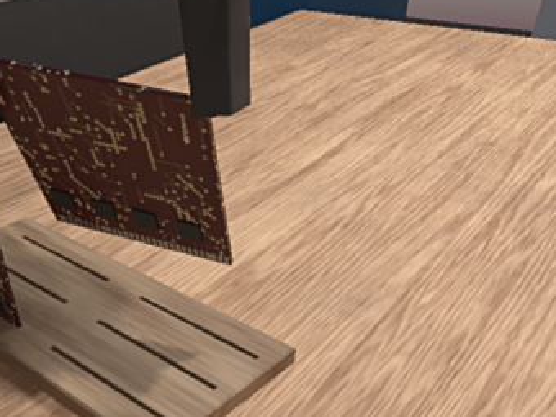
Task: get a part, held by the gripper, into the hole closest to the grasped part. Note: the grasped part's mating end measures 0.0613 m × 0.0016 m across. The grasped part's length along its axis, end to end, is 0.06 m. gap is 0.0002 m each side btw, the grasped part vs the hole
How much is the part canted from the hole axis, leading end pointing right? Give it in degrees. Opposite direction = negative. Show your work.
Leading end at [141, 240]
50 mm back along its center line: [95, 111]
If it were straight, that would be at [124, 62]
The difference has a component of 32.8 px left
At about 4.0 px/mm, that's 32.8 / 4.0 = 8.2 mm
Its back end leans asin(8.2 / 50) = 9° that way, so its leading end points right
So: 9
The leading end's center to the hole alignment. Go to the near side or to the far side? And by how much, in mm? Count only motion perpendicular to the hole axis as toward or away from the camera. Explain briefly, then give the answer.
Leading end at [141, 240], hole at [152, 351]
Gap along the axis ≈ 43.6 mm
Pushed straight in, it lands at [152, 352]
Its miss has a component of 0.1 px to the near side
Scale that way ≈ 1.66 px/mm
Offset = 0.1 / 1.66 = 0.1 mm
So: Far side, 0.1 mm
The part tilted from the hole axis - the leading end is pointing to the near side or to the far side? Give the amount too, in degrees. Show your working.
If it were straight, the part would be seen about 63° from end-on
It's seen about 39° from end-on
Its back end leans 63 - 39 = 24° to the near side, so its leading end points to the far side
So: Far side, 24°
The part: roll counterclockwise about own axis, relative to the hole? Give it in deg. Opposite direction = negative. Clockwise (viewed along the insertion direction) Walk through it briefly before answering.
Across its leading end, its midline runs from [60, 219] to [229, 263]
Matched to the hole, that would run from [77, 198] to [213, 288]
So it's rolled about 19° counterclockwise
So: 19
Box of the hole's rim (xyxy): [96, 319, 216, 388]
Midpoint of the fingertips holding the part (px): [89, 119]
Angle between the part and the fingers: 33°
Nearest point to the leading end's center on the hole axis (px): [141, 240]
